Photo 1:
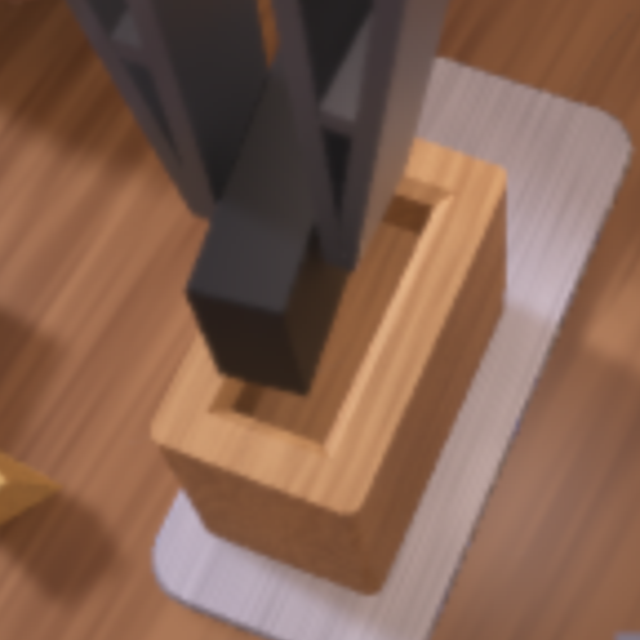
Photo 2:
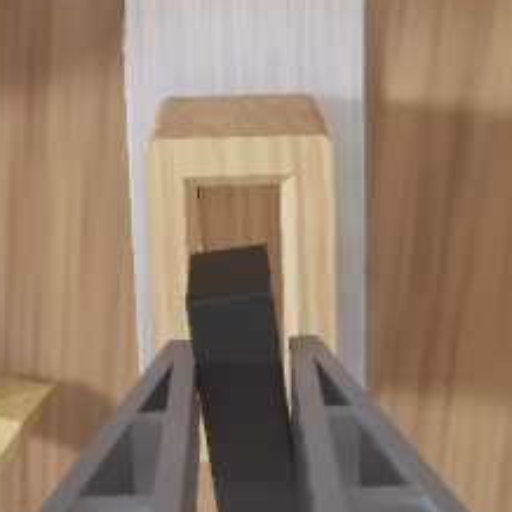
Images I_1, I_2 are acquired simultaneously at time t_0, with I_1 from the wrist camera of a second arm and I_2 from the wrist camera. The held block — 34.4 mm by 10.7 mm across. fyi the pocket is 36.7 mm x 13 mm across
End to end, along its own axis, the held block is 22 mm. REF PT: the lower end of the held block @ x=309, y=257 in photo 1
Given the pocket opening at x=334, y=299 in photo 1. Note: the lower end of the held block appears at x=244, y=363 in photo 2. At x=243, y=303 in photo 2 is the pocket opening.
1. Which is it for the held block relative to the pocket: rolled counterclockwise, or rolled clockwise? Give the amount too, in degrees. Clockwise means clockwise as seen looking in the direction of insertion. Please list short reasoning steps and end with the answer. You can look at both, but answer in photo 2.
Across its leading end, its midline runs from x=207, y=368 to x=282, y=358
Matched to the pocket, that would run from x=207, y=364 to x=282, y=361
So it's rolled about 6° counterclockwise
=> Counterclockwise, 6°
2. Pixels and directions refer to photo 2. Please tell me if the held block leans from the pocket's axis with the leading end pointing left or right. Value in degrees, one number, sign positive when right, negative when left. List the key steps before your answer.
Leading end at x=244, y=363
20 mm back along its center line: x=246, y=421
If it were straight, that would be at x=246, y=421
The difference has a component of 0.0 px right
At about 7.84 px/mm, that's 0.0 / 7.84 = 0.0 mm
Its rear end leans asin(0.0 / 20) = 0° that way
=> 0
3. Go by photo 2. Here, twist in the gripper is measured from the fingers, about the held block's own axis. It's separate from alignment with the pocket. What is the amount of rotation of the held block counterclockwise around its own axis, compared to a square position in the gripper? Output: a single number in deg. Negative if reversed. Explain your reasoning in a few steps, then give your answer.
Across its leading end, its midline runs from x=207, y=368 to x=282, y=358
Square in the fingers, that would run from x=207, y=364 to x=282, y=361
So it's rolled about 6° counterclockwise
=> 6
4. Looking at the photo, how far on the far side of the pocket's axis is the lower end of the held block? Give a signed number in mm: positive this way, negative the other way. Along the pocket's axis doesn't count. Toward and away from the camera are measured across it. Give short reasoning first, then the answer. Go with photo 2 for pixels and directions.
Photo 2: leading end at x=244, y=363, pocket at x=243, y=303
Photo 1: leading end at x=309, y=257, pocket at x=334, y=299
Let g be the gap along the axis, d the offset away from photo 2's camera, and s the offset to the right in photo 2
s ≈ 0.0 mm
In photo 2 it looks 8.4 mm out along the axis: 0.32 g + 0.95 d = 8.4
In photo 1 it looks 5.4 mm out along the axis: 0.45 g - 0.73 d - 0.51 s = 5.4
Solving: g = 17.0 mm, d = 3.1 mm
=> 3.1
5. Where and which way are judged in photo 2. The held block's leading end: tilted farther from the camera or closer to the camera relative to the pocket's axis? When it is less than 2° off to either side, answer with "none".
none
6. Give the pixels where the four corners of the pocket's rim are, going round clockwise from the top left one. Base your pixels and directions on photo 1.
x=345, y=168, x=434, y=199, x=322, y=440, x=228, y=404
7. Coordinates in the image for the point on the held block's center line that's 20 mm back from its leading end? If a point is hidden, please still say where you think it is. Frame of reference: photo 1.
x=288, y=169
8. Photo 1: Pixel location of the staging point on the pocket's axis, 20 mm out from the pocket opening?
x=317, y=223
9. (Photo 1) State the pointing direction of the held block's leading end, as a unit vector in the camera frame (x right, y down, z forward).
[0.02, 0.37, 0.93]
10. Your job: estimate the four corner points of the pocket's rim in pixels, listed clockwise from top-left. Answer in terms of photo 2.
x=197, y=189, x=282, y=186, x=287, y=412, x=205, y=415
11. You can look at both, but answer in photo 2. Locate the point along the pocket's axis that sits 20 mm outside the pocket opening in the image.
x=244, y=349
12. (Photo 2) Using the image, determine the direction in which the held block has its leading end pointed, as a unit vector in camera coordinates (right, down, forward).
[-0.03, -0.21, 0.98]
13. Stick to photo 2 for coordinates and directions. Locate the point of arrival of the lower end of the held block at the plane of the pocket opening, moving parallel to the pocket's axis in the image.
x=243, y=322
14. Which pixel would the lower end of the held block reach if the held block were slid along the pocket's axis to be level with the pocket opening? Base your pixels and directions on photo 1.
x=324, y=319
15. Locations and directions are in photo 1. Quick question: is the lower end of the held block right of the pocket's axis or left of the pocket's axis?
Left
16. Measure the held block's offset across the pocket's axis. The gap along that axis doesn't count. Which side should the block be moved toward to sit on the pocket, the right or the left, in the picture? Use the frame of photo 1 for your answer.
right
